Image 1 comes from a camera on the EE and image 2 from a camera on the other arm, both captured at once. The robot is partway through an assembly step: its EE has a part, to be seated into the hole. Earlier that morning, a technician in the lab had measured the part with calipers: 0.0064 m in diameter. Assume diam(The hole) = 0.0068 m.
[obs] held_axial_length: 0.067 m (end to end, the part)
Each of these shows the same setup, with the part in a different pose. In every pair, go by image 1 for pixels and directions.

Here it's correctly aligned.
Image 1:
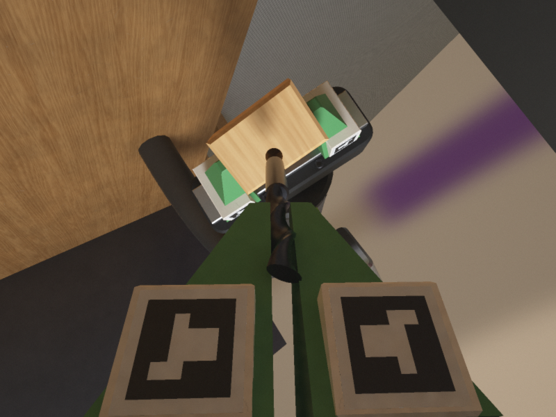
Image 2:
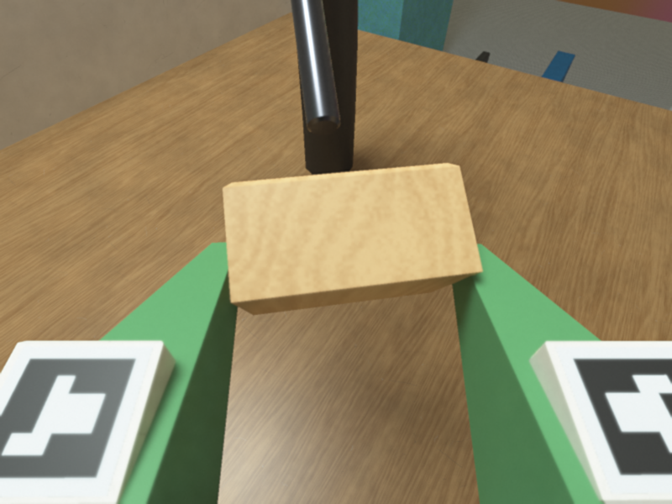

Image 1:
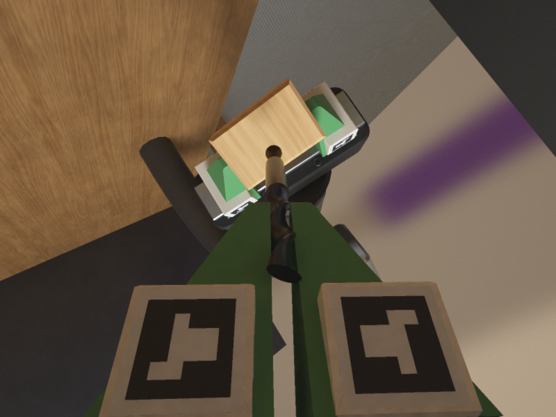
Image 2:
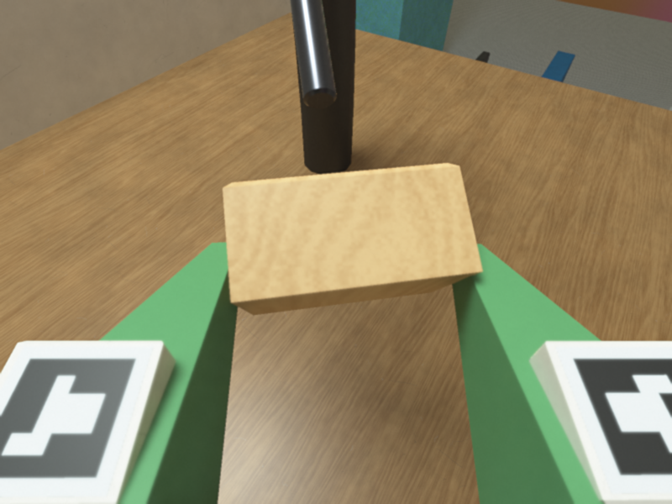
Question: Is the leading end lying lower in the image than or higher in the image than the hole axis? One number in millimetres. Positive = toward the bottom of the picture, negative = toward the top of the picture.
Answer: 0.0

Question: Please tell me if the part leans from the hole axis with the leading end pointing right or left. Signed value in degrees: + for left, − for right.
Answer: 0

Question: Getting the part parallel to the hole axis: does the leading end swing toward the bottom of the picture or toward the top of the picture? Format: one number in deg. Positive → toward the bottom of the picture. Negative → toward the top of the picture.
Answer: 0

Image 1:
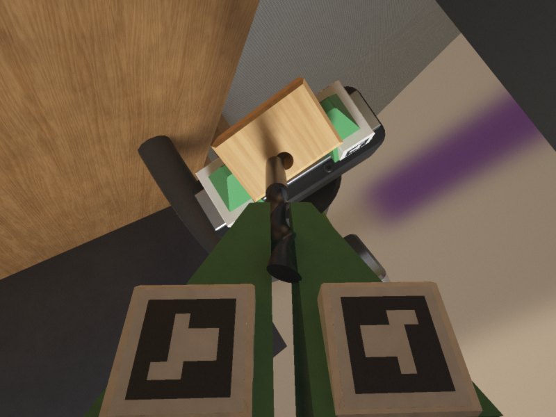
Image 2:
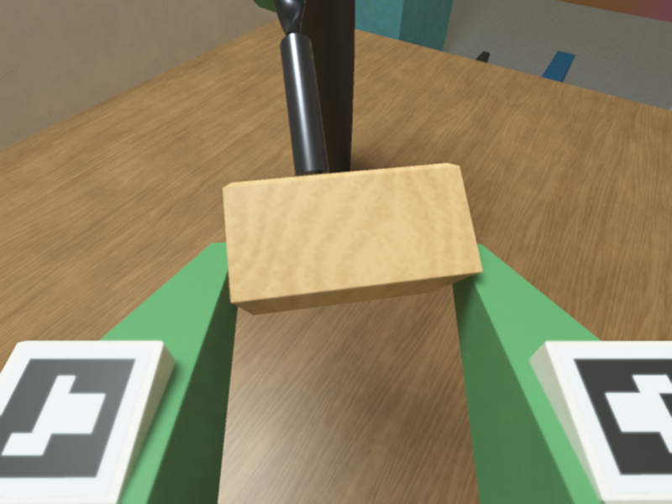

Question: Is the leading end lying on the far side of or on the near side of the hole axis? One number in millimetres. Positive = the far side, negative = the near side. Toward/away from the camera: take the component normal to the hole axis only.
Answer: 0.2

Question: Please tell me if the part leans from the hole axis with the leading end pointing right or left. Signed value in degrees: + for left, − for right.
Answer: 0

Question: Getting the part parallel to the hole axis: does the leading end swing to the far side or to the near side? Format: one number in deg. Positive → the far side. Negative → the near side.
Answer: 0
